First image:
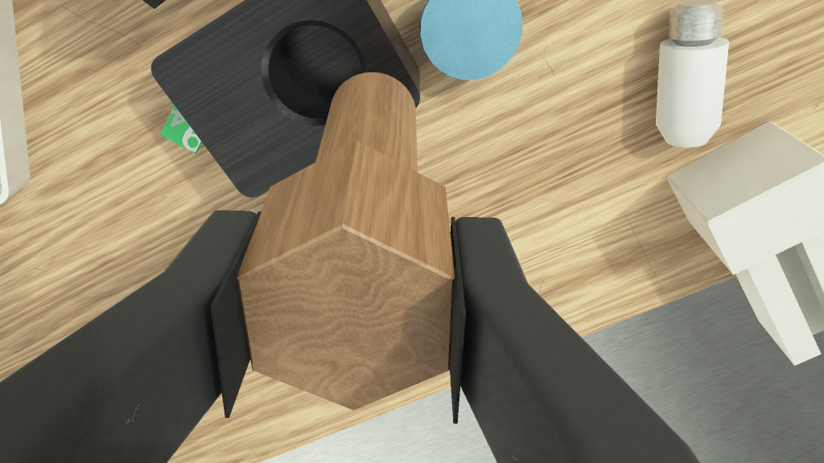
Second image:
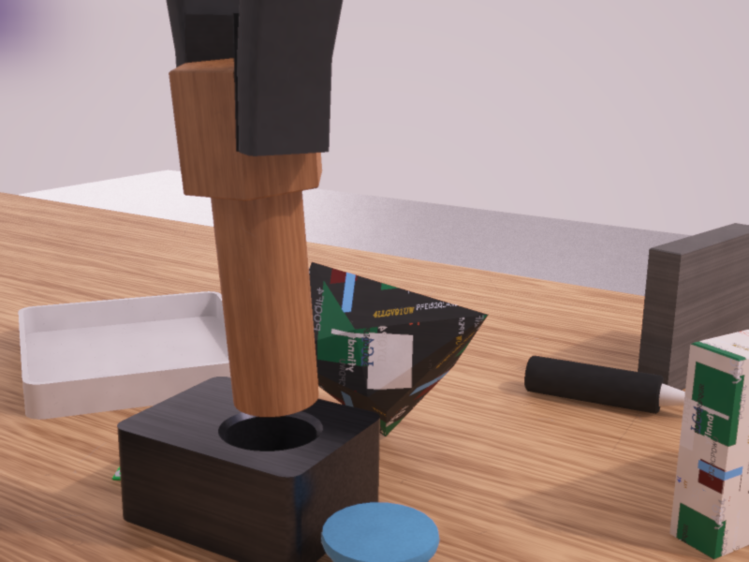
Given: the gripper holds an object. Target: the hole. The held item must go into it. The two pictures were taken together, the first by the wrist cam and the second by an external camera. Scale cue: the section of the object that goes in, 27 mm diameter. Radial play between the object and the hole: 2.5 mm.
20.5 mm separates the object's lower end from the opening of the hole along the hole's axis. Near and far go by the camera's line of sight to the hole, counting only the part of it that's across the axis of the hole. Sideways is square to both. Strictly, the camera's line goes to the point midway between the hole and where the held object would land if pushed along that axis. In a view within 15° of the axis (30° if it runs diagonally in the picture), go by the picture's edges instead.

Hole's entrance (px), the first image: [314, 74]
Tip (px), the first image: [373, 113]
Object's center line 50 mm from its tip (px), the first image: [364, 189]
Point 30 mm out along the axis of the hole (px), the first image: [300, 99]
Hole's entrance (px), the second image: [270, 428]
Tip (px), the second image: [276, 397]
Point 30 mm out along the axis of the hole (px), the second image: [269, 346]
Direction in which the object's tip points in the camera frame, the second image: [0.05, 0.95, 0.32]
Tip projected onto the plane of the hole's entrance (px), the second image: [277, 456]
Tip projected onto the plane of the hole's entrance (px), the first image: [376, 96]
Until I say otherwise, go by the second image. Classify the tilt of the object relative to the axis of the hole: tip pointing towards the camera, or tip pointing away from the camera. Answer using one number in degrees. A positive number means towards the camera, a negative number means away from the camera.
-3
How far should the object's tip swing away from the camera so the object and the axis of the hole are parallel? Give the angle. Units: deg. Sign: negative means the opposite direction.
-3
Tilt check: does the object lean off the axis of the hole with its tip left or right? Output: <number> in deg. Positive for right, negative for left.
4
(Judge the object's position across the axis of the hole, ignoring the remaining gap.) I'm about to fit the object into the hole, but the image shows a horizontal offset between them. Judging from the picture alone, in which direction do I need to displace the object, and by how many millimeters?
Left, 2 mm.
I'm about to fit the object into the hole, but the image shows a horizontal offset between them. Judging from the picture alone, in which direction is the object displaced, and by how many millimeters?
Right, 2 mm.
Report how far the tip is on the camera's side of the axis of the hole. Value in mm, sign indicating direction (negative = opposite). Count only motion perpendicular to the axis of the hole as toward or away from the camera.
22
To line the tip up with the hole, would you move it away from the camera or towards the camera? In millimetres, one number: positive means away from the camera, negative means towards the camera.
22
